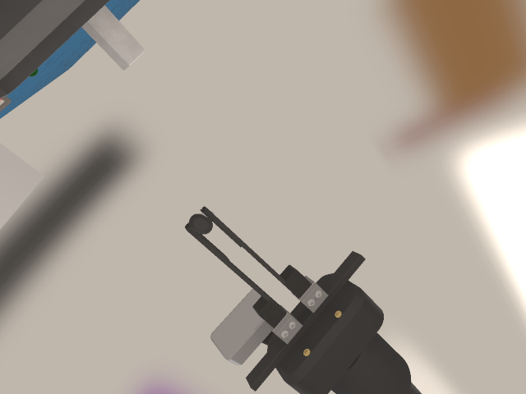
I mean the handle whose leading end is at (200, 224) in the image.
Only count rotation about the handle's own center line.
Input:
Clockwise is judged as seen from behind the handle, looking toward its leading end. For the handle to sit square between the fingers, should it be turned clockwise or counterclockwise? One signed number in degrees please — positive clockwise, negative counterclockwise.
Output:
-16
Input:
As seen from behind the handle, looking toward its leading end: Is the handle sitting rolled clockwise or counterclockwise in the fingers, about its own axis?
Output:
clockwise
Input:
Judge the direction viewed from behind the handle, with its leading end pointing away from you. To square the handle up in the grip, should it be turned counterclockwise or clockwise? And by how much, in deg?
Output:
counterclockwise, 16°
